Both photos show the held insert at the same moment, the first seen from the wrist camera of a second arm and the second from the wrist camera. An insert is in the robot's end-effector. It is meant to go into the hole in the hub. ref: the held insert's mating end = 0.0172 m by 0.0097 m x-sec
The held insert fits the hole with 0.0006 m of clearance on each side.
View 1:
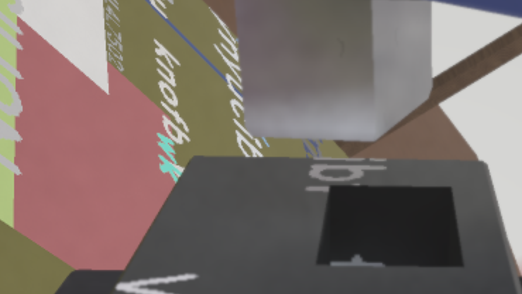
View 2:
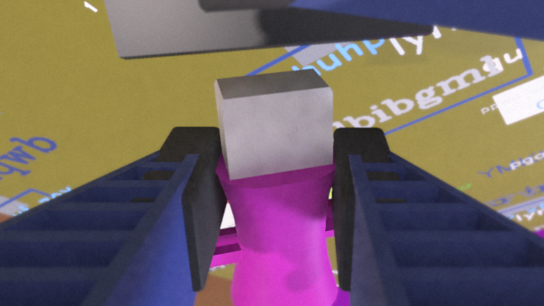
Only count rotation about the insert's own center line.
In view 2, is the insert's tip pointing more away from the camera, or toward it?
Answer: toward

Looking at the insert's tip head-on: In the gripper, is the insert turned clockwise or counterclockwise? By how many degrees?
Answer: 15° counterclockwise

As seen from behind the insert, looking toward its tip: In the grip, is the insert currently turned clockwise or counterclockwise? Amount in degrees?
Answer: 15° clockwise

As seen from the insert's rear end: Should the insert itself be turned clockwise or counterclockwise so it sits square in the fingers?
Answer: counterclockwise
